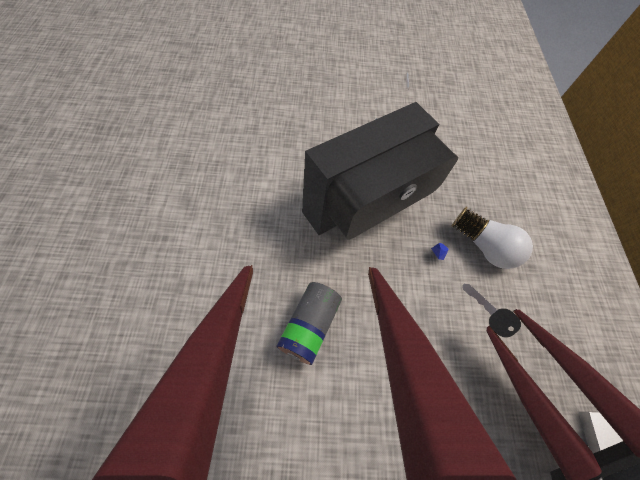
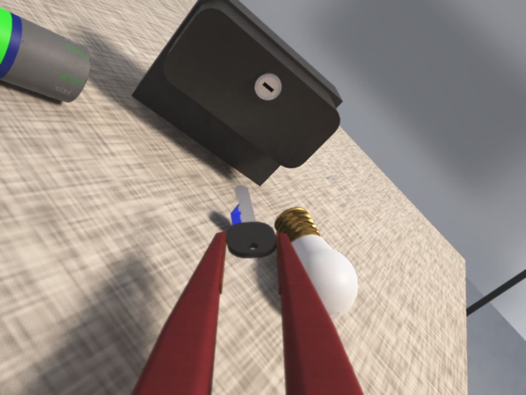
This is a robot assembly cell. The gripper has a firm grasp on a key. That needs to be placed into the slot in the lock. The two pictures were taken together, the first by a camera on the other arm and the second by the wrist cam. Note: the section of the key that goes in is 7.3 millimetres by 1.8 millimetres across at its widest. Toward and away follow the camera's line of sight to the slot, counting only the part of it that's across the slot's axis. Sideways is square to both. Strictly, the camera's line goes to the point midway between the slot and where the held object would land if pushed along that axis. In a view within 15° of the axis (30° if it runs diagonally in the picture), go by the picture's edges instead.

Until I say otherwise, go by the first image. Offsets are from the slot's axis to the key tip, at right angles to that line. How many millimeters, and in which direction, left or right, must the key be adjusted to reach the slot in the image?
16.0 mm, right
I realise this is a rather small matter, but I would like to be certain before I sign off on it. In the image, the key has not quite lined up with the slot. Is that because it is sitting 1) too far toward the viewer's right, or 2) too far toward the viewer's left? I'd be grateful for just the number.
2
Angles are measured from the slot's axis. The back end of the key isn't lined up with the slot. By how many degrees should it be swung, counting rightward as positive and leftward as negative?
-7°
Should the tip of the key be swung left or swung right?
It should be swung right.
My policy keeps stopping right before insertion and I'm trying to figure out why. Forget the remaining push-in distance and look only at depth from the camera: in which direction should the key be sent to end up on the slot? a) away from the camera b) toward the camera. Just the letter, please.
b
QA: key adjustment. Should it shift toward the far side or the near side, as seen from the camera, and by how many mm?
Near side, 23.2 mm
